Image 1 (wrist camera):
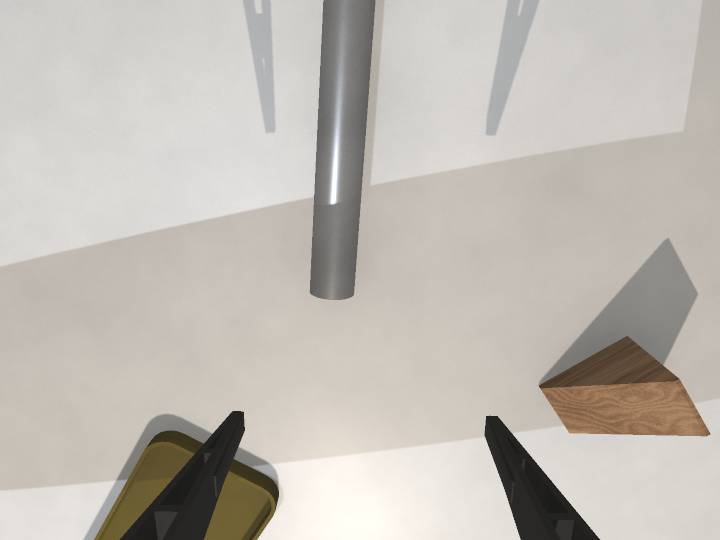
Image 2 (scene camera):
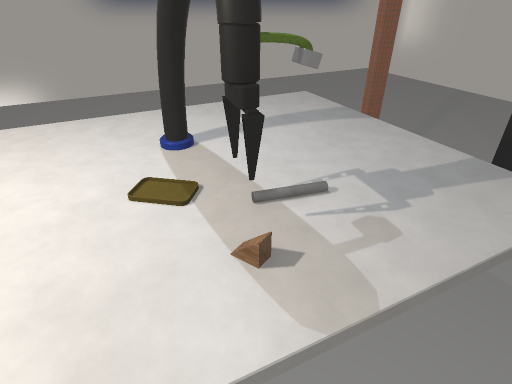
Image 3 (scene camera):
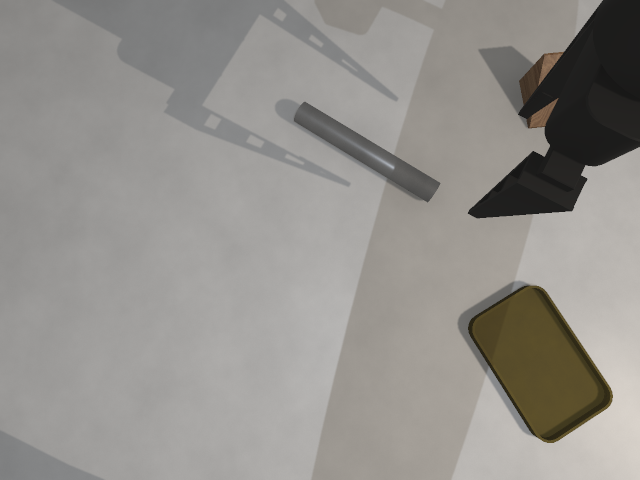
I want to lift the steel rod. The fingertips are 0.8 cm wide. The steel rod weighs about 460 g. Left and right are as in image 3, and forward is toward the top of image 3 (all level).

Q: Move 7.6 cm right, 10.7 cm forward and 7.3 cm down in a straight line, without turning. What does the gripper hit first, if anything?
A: The wooden wedge
